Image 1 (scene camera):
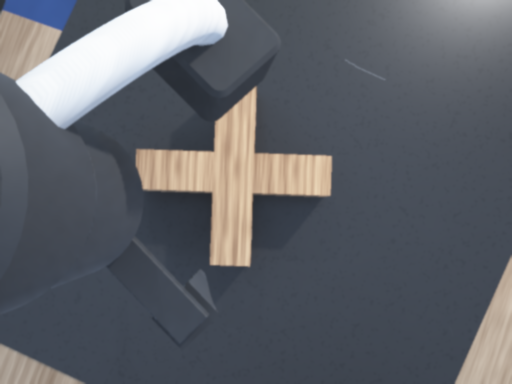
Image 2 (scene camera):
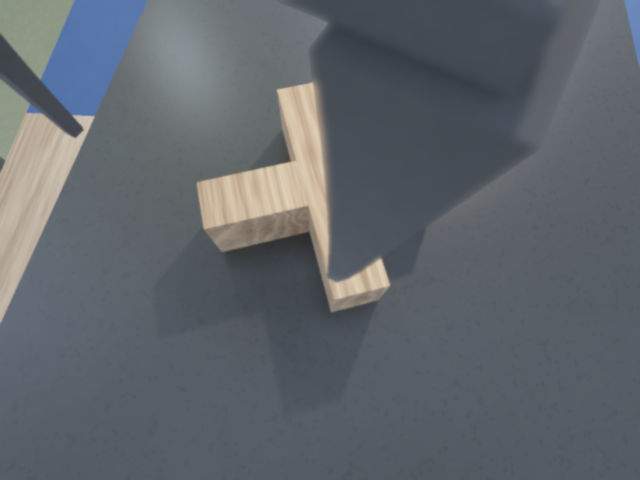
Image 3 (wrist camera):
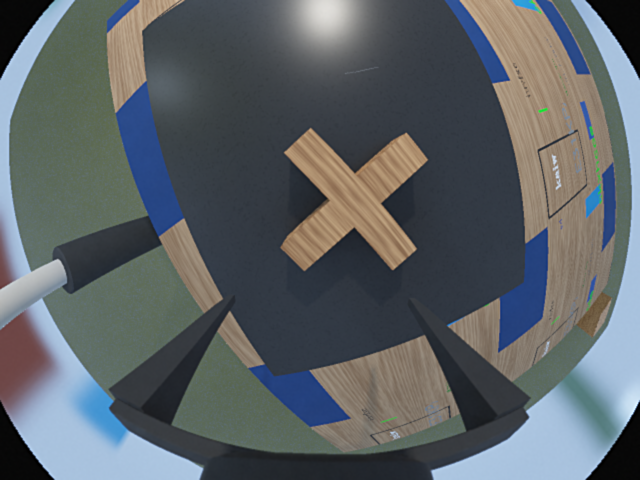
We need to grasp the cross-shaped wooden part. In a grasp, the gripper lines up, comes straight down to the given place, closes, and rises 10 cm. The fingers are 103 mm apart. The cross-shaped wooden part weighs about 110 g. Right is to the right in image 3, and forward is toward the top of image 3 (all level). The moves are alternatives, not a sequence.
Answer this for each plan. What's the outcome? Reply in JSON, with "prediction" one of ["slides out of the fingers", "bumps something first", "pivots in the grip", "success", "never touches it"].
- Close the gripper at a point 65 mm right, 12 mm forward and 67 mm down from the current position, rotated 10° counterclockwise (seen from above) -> {"prediction": "slides out of the fingers"}
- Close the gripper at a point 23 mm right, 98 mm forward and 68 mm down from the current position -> {"prediction": "slides out of the fingers"}
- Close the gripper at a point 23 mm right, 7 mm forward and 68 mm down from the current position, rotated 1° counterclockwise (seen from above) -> {"prediction": "slides out of the fingers"}
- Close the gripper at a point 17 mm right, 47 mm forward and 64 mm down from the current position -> {"prediction": "success"}
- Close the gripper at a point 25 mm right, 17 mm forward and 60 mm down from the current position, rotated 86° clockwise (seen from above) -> {"prediction": "bumps something first"}
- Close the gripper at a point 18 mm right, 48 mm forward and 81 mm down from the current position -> {"prediction": "bumps something first"}
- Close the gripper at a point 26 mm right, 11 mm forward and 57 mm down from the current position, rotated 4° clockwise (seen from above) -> {"prediction": "bumps something first"}
